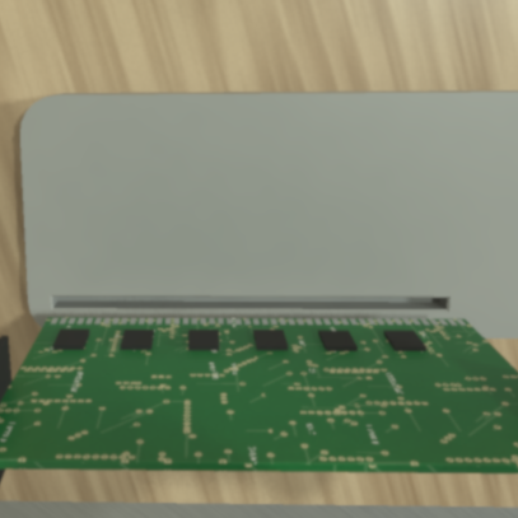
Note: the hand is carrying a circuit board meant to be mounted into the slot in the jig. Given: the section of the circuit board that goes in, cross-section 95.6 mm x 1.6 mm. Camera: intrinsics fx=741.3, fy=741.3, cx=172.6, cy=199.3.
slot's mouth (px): (248, 303)
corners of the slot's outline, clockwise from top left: (56, 297), (443, 298), (442, 310), (57, 308)
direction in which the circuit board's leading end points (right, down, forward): [0.03, -0.19, 0.98]
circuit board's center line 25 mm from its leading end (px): (264, 366)
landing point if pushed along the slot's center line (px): (250, 303)
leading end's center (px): (254, 321)
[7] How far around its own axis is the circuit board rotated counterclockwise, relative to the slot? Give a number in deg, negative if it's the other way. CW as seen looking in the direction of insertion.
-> 0
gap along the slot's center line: 12.2 mm
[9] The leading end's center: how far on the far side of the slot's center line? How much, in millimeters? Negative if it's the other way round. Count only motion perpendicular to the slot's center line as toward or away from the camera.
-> +0.2
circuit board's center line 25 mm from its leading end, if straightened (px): (264, 366)
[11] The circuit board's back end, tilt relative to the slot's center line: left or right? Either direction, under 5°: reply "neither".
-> neither
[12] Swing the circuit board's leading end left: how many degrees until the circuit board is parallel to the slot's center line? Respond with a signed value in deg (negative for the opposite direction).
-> 0
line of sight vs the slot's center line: 19°
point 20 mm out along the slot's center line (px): (254, 333)
